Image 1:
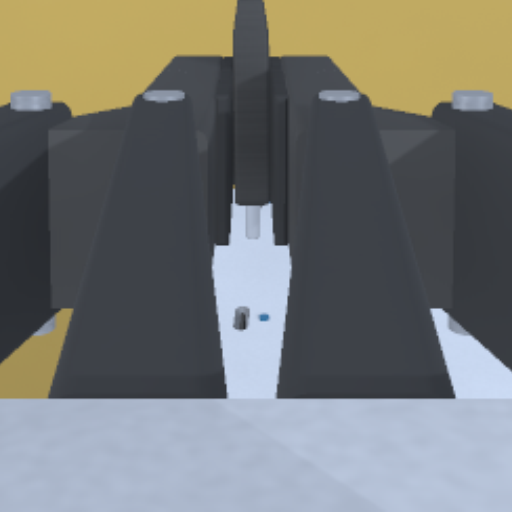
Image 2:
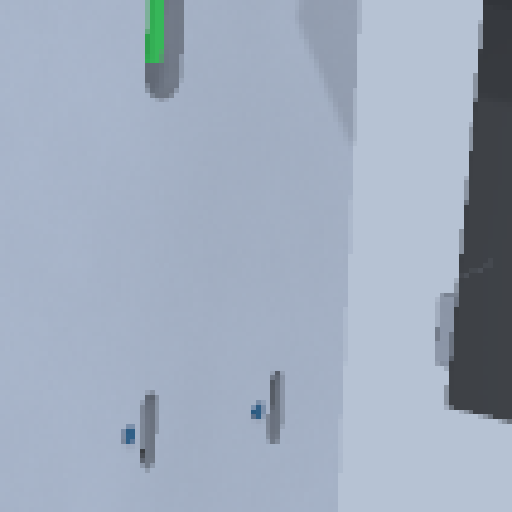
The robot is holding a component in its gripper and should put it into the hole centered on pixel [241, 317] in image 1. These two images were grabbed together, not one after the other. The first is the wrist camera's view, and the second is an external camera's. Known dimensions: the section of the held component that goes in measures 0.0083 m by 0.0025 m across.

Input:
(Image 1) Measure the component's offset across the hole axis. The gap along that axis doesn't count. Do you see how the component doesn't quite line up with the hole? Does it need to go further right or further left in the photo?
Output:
It needs to go further left.
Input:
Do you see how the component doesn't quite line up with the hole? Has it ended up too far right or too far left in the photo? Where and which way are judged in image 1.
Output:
It's ended up too far right.
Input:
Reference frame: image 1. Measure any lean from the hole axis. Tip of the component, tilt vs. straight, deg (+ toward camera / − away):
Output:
3°
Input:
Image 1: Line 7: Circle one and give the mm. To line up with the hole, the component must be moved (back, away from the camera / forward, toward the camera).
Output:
Back, away from the camera, 12 mm
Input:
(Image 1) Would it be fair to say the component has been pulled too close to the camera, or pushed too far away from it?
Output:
pulled
